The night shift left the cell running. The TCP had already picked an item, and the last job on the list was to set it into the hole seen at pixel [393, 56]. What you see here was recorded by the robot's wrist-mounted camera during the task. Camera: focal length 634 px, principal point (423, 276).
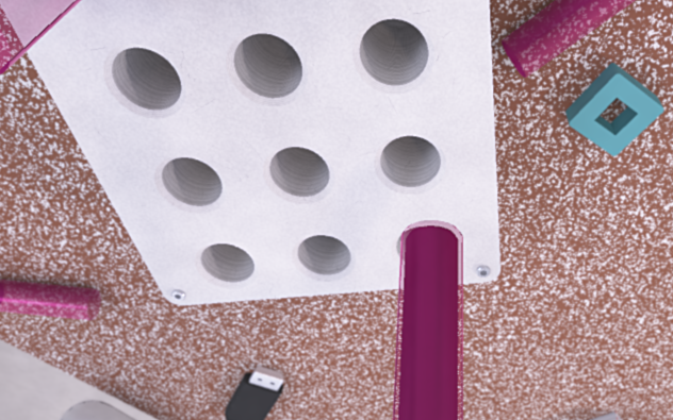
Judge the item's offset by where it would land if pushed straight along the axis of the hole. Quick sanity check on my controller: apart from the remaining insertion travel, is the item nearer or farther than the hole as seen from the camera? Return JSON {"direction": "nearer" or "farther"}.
{"direction": "farther"}
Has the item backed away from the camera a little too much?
Yes
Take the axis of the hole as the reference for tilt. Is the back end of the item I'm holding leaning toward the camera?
No.
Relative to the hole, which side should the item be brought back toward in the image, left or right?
Left
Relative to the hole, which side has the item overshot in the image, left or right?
Right
